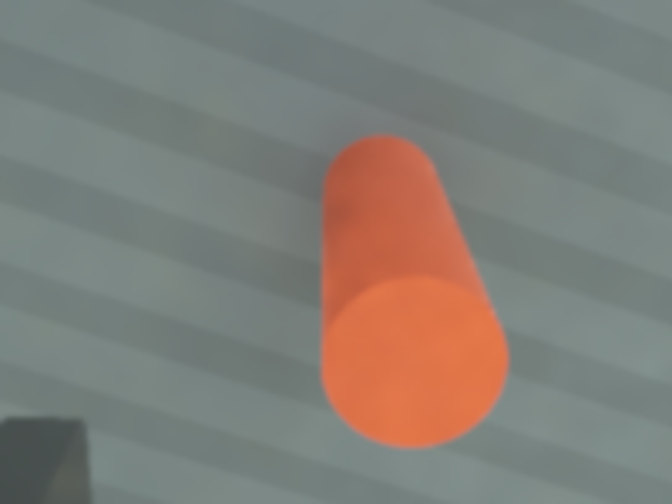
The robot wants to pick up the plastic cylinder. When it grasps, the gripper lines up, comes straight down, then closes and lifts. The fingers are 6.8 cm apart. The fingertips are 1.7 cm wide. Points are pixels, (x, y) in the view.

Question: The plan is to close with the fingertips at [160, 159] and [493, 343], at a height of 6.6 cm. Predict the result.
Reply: It's held firmly, and lifts cleanly.
